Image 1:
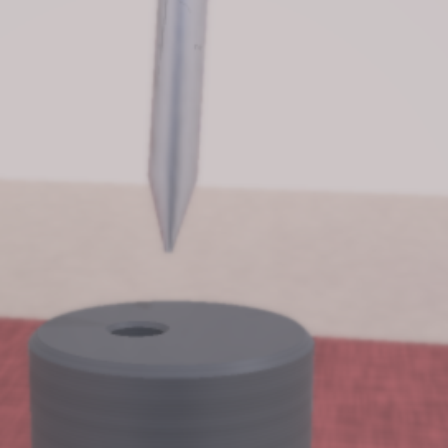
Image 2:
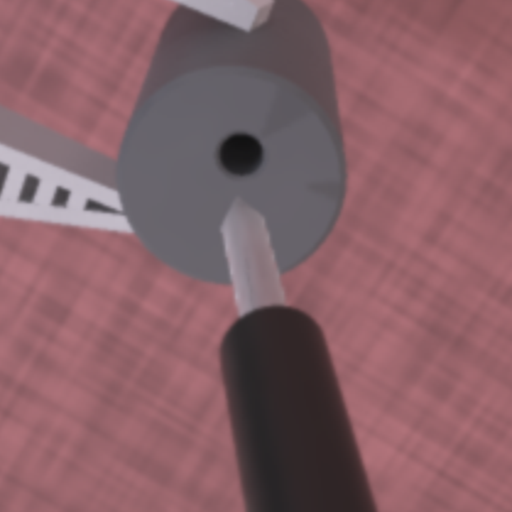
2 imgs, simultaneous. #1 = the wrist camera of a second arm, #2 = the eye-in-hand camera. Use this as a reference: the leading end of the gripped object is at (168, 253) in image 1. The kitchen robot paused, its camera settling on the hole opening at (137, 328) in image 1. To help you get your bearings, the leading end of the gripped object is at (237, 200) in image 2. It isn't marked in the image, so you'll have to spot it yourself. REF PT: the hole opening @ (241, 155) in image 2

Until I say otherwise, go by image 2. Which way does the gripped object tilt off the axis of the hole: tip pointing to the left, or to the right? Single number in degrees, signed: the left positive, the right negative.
8
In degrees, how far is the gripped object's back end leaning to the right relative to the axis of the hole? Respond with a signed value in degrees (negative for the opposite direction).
8
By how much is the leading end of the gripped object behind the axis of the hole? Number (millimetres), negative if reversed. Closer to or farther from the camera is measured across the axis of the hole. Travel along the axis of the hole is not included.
3
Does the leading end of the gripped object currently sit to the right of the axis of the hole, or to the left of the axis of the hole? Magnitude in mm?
0 mm
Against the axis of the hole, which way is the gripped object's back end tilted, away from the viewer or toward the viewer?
away
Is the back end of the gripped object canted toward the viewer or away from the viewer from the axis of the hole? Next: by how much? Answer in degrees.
6 degrees away
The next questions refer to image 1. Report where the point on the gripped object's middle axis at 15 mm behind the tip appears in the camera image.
(176, 112)
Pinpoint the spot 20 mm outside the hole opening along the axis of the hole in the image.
(136, 141)
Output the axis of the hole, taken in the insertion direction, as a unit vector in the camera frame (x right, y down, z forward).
[0.00, 0.98, 0.19]
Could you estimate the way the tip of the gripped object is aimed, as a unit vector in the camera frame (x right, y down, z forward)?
[-0.06, 1.00, 0.04]
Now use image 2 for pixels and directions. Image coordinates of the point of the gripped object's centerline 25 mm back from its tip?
(259, 293)
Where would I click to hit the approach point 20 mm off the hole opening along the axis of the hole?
(237, 204)
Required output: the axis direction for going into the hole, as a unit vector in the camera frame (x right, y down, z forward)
[-0.05, -0.33, 0.94]
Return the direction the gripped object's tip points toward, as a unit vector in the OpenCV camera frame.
[-0.17, -0.43, 0.89]
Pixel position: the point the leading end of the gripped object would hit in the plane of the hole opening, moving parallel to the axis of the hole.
(239, 180)
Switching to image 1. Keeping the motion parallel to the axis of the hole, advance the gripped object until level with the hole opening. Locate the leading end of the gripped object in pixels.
(168, 326)
